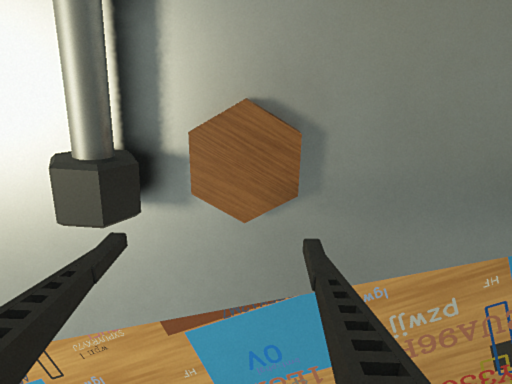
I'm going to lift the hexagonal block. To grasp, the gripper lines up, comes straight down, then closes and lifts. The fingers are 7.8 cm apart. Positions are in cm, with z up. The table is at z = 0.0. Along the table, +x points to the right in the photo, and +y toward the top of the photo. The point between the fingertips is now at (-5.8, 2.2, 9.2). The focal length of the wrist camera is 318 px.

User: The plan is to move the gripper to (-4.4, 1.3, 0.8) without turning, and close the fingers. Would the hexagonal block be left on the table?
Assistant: Yes.

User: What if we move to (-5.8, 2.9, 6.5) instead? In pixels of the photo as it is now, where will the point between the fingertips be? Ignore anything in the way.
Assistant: (220, 205)

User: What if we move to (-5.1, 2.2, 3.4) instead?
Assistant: (239, 198)

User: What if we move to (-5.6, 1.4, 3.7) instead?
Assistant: (230, 212)

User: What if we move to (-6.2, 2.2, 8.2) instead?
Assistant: (208, 232)

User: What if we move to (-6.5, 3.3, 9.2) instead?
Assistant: (196, 220)

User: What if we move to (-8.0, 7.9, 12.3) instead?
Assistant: (116, 119)

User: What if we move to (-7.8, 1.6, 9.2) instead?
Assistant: (171, 253)

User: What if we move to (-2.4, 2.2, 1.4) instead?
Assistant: (281, 188)
